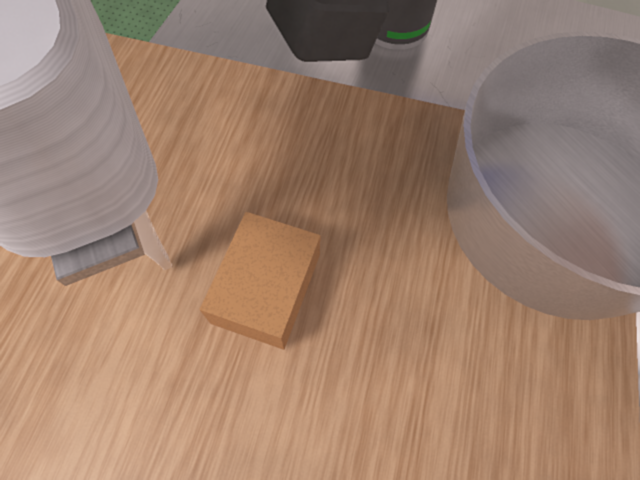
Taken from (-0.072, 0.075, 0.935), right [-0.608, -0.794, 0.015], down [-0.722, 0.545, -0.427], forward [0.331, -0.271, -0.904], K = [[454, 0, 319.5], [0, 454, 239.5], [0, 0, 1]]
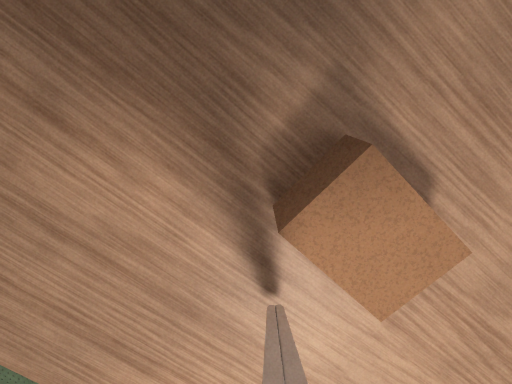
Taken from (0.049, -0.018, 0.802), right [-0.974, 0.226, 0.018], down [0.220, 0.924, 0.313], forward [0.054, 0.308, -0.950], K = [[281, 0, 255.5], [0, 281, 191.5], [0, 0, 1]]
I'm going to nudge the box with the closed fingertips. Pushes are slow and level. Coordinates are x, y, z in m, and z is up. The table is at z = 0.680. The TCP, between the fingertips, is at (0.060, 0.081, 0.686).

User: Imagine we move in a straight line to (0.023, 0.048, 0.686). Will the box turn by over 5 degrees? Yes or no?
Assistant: No

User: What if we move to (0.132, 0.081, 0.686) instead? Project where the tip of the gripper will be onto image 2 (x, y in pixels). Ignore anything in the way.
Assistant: (137, 335)
